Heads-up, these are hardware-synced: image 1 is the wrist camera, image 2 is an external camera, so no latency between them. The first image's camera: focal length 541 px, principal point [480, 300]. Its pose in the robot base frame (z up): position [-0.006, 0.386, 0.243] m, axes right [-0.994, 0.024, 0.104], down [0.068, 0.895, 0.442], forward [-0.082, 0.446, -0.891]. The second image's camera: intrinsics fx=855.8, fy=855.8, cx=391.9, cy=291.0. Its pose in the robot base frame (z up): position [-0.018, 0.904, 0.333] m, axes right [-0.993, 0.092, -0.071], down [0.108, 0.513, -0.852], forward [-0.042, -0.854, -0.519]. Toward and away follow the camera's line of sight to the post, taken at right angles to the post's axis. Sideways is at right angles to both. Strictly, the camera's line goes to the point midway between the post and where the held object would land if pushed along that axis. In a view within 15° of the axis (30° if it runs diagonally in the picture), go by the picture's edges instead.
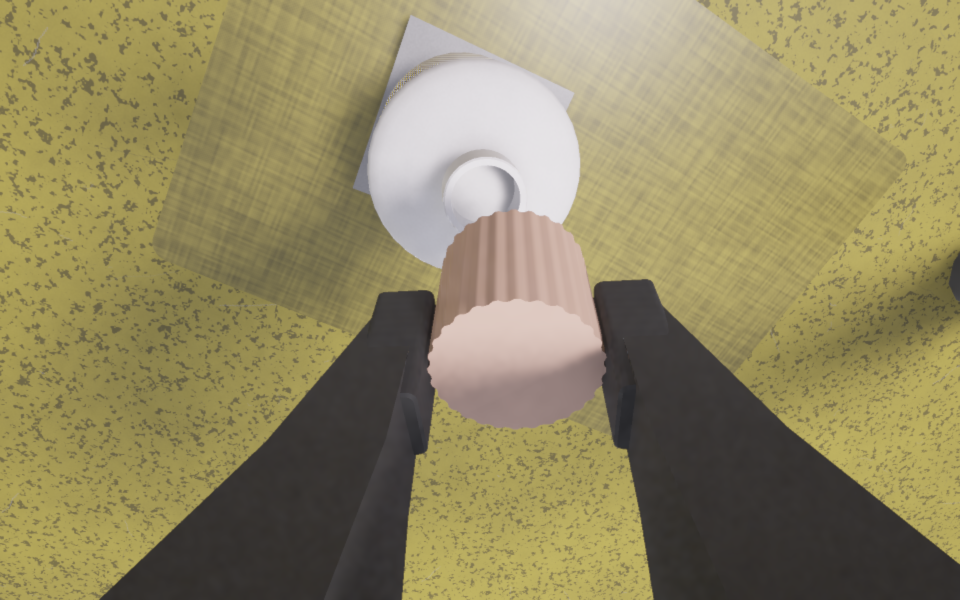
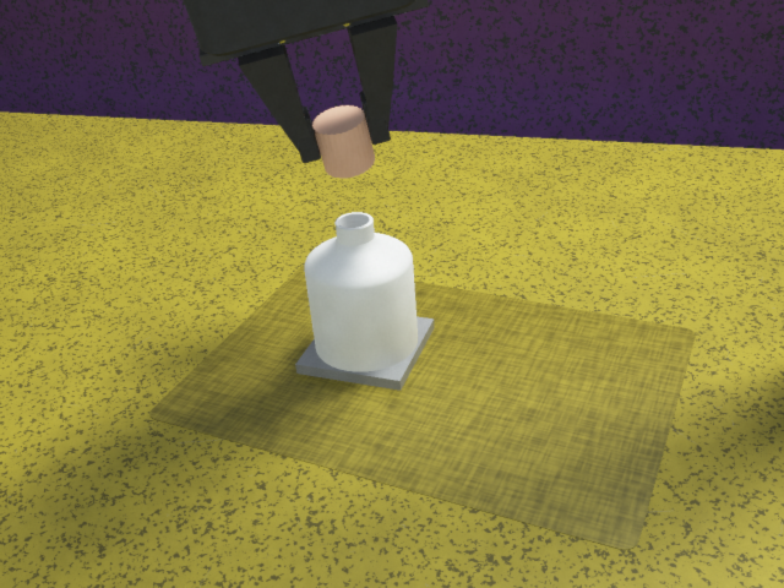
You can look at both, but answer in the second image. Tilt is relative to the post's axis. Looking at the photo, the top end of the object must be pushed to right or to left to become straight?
right
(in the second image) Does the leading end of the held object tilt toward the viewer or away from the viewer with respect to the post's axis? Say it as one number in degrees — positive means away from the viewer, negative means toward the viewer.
10
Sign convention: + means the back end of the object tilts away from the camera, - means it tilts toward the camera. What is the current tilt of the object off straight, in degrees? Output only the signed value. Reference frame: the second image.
-10
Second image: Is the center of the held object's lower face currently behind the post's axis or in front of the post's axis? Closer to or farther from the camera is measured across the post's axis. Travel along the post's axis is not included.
in front
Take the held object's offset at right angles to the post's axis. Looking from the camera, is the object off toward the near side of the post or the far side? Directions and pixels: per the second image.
Near side
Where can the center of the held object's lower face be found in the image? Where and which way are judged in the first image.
[513, 273]
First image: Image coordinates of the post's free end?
[485, 200]
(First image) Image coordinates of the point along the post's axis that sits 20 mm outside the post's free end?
[495, 223]
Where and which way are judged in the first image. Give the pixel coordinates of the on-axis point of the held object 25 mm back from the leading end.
[515, 352]
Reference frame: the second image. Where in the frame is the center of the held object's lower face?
[350, 163]
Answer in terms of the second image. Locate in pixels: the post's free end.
[354, 220]
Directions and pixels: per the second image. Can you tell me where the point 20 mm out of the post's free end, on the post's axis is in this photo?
[350, 191]
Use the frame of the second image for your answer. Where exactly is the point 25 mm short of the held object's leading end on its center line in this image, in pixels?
[340, 126]
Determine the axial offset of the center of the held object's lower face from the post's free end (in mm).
40.0 mm
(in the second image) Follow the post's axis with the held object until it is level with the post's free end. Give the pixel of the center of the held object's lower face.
[356, 223]
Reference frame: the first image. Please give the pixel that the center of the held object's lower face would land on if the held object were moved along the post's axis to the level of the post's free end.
[490, 216]
